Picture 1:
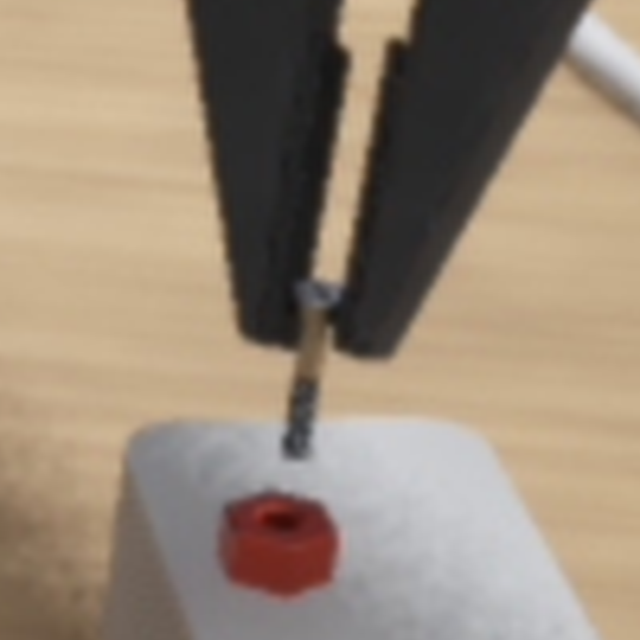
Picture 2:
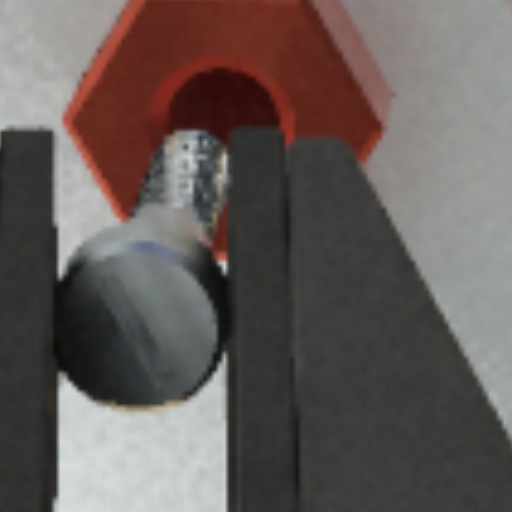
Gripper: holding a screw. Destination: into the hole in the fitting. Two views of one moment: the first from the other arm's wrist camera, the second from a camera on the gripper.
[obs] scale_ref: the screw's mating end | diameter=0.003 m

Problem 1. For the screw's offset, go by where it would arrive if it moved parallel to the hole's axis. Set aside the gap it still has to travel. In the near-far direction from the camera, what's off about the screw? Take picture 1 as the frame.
It's too near the camera.
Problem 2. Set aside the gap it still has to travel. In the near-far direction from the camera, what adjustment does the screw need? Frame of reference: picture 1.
Move it farther from the camera.
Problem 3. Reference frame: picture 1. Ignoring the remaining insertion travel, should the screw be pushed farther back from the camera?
Yes.
